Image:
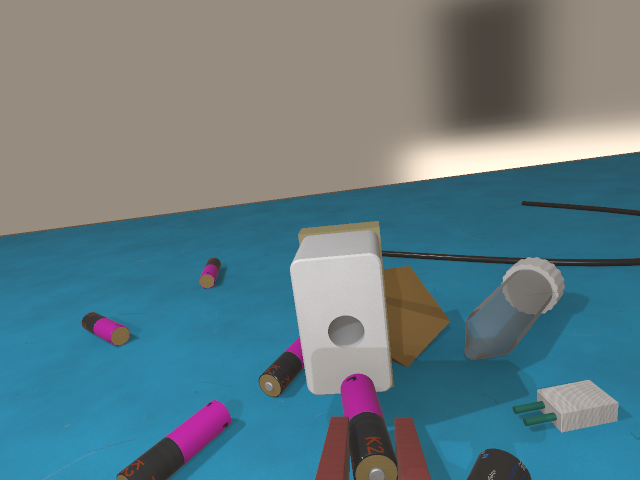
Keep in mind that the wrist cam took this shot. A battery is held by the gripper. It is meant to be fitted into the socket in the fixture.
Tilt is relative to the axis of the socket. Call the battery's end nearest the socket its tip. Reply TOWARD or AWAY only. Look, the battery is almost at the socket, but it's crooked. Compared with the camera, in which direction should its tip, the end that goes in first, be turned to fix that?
TOWARD

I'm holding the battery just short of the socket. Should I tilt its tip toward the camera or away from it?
Toward the camera.

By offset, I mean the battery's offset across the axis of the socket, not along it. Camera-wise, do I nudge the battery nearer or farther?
nearer

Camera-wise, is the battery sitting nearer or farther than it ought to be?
farther

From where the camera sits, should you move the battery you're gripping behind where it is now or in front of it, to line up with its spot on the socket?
In front

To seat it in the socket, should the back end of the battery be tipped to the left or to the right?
left

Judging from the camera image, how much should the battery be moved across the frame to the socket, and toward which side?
5.7 mm toward the left

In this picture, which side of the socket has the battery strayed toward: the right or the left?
It has strayed toward the right.

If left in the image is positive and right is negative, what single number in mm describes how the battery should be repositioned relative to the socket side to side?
+5.7 mm
